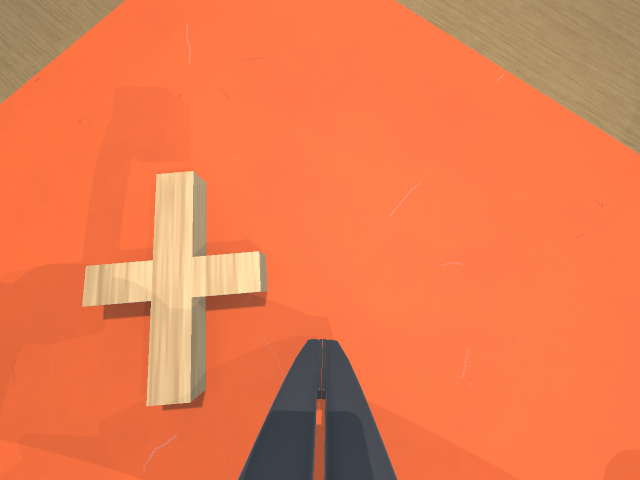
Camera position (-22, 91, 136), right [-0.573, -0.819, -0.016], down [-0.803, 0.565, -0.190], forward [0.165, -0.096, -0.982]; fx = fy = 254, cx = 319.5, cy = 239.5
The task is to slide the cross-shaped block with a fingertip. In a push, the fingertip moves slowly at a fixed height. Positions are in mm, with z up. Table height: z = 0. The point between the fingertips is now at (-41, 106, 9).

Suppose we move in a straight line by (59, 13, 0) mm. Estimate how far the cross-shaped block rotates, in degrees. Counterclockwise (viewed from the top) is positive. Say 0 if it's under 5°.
22

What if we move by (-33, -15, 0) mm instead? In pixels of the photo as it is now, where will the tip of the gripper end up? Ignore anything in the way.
(390, 386)

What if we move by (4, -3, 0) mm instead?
(322, 331)
